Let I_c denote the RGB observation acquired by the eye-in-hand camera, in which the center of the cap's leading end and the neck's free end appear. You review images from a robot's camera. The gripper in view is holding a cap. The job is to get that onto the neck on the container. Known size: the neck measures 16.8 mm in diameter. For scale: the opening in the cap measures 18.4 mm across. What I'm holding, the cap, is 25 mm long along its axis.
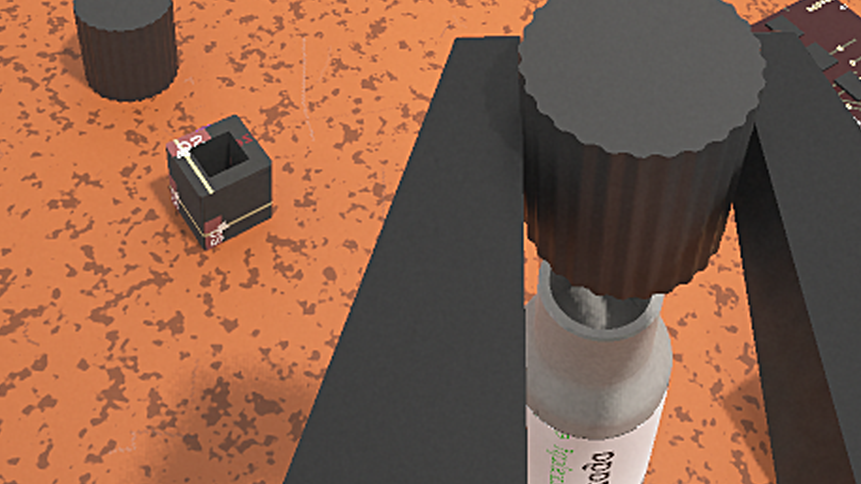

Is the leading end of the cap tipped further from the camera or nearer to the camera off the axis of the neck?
further

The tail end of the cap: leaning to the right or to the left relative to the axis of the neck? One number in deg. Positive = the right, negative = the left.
-1

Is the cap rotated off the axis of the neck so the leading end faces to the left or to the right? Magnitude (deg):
1° right

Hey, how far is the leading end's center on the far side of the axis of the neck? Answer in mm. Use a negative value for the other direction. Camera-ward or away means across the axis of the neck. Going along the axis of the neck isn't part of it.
-6.5

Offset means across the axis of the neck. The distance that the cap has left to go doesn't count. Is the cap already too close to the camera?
Yes
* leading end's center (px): (622, 204)
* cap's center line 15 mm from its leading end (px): (632, 121)
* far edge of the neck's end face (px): (609, 230)
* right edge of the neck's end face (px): (664, 293)
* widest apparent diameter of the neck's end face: 127 px
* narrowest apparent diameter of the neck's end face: 109 px
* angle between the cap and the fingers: 90°
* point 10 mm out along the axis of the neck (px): (607, 237)
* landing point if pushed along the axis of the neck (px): (603, 327)
